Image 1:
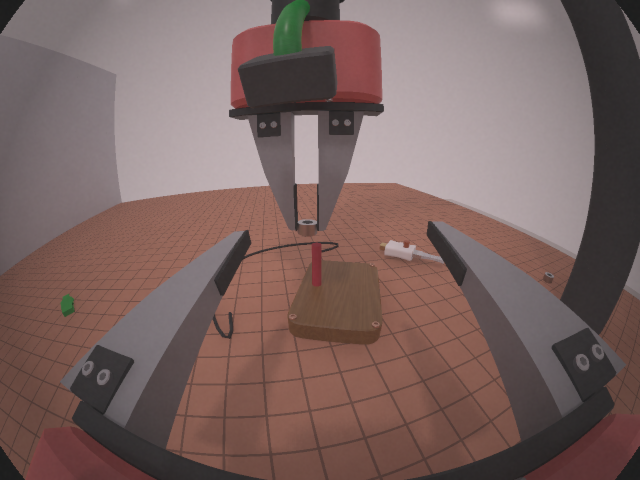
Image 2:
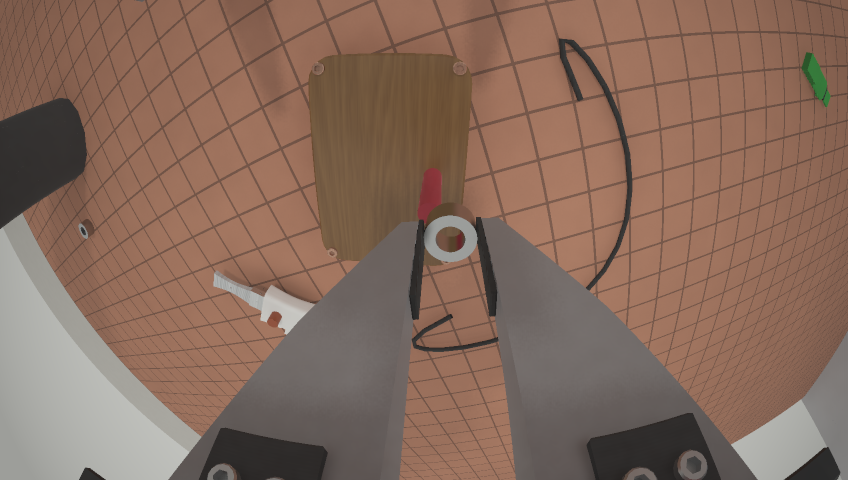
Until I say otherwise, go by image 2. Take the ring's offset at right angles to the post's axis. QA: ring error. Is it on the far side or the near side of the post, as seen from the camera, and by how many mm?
Near side, 1 mm
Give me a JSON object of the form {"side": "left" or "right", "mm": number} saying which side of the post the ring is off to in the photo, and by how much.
{"side": "right", "mm": 7}
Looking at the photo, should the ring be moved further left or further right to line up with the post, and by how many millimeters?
Further left, 7 mm
